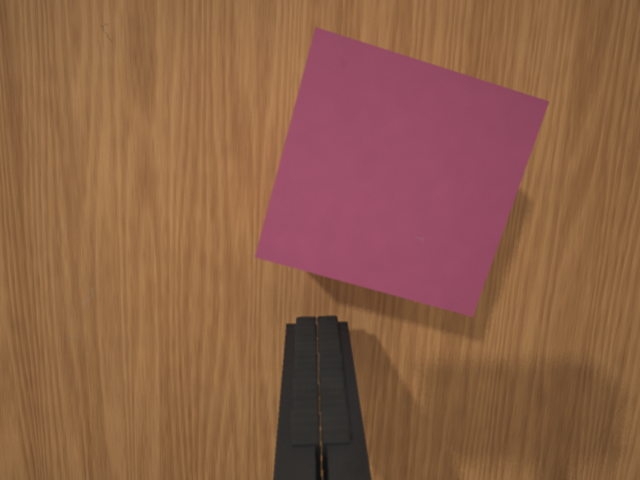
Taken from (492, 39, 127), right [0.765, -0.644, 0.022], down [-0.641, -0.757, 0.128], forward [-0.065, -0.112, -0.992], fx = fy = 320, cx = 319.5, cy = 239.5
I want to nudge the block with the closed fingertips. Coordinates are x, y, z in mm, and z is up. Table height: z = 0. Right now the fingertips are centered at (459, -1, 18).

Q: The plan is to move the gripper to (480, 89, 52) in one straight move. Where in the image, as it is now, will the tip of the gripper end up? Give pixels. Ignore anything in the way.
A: (123, 56)

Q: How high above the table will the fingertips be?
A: 52 mm

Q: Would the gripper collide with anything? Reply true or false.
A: true

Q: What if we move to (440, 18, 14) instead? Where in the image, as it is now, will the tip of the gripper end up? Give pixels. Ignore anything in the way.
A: (242, 333)
